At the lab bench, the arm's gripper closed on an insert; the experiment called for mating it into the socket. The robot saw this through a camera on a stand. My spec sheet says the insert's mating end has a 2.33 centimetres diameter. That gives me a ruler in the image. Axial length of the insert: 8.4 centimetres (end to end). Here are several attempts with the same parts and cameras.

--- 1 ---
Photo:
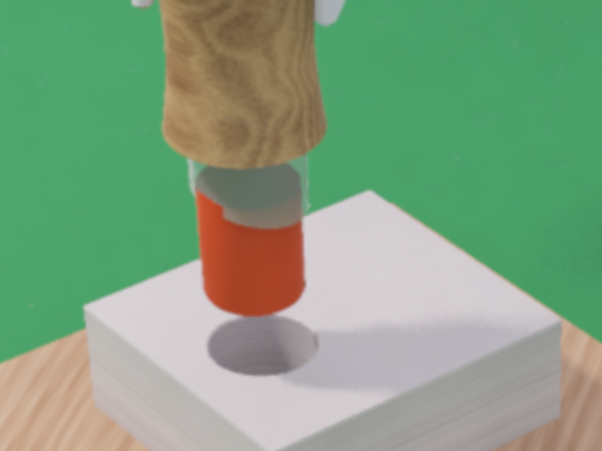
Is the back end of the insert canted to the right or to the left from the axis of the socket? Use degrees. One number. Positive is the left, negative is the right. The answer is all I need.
0
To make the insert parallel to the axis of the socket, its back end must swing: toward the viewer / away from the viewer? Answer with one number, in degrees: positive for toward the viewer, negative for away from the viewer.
0

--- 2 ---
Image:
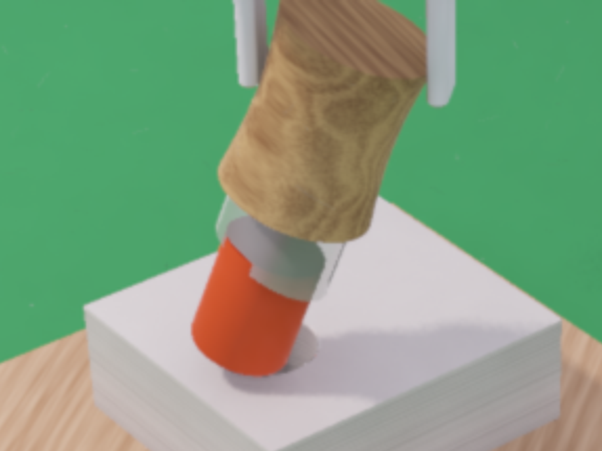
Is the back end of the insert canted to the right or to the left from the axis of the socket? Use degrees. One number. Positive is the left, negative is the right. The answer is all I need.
-21

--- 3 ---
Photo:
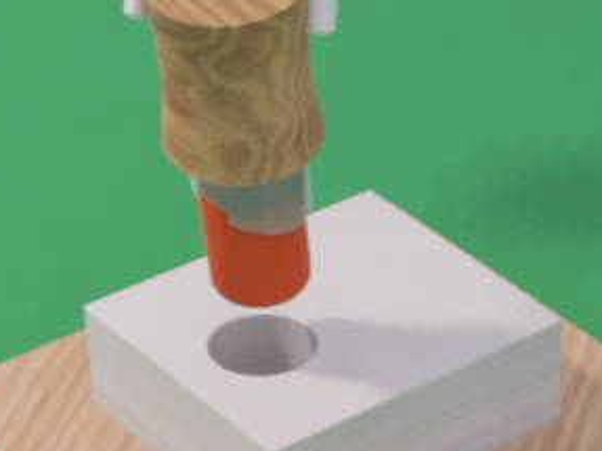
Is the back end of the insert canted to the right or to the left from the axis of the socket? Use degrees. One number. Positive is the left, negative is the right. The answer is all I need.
3
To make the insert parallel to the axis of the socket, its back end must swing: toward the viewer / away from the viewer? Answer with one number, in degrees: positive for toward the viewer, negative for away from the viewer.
-10

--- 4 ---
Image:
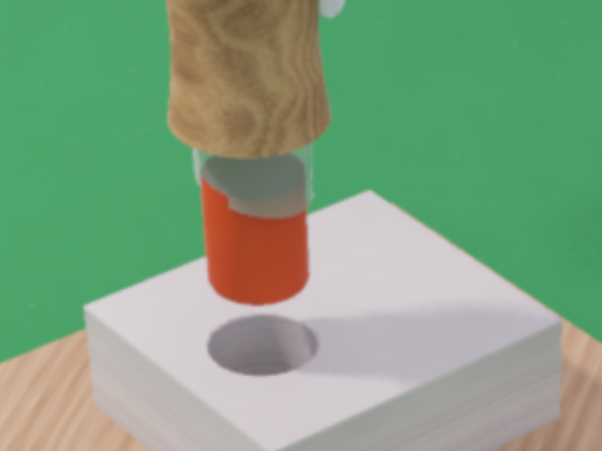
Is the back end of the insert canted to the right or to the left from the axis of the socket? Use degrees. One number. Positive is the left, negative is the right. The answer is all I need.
0
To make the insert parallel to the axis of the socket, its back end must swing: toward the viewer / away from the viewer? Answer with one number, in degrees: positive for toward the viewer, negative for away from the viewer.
0

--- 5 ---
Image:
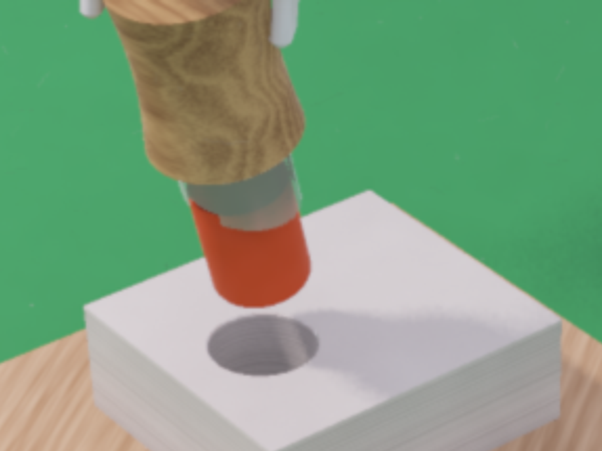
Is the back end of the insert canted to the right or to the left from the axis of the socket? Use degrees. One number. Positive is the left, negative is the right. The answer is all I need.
9
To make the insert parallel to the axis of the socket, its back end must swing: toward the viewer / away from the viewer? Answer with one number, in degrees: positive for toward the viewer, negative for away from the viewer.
-8

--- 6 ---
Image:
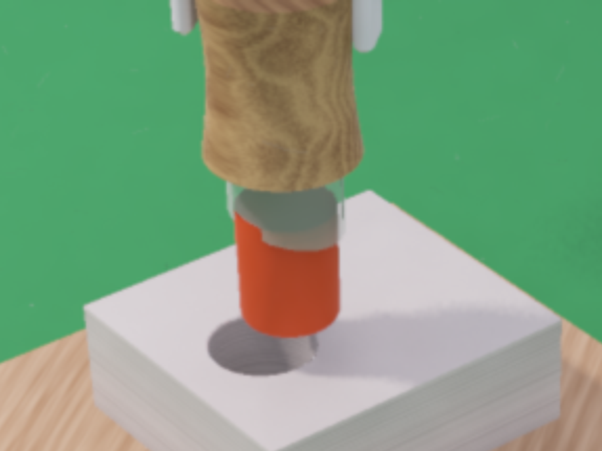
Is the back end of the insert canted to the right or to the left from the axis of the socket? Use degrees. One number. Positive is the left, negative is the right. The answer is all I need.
0
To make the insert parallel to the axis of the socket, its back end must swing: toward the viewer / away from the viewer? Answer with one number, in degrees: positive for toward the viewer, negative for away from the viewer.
0

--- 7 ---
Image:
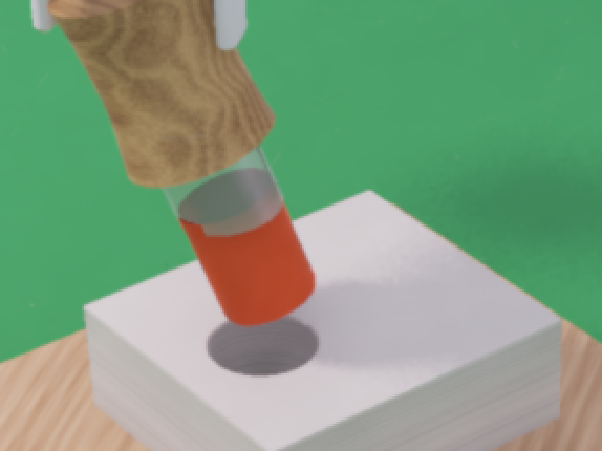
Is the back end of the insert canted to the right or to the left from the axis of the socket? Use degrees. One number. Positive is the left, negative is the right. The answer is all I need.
19
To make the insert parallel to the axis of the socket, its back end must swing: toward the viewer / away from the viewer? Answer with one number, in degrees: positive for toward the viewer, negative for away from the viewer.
5

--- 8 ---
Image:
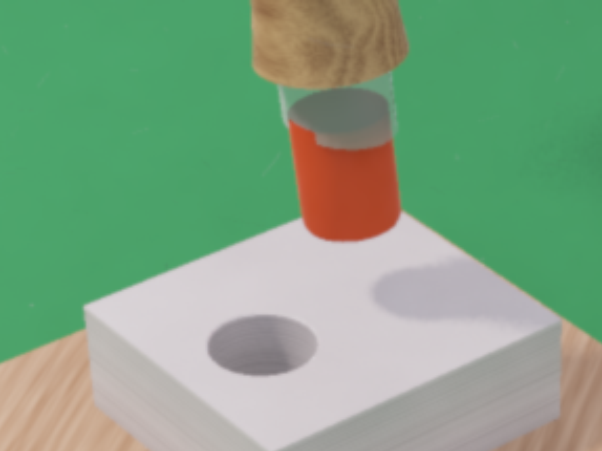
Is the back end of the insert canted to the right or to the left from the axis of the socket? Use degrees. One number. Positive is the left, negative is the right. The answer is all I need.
5
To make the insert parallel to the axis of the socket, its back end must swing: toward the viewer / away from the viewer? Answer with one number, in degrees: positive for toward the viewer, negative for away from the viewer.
4
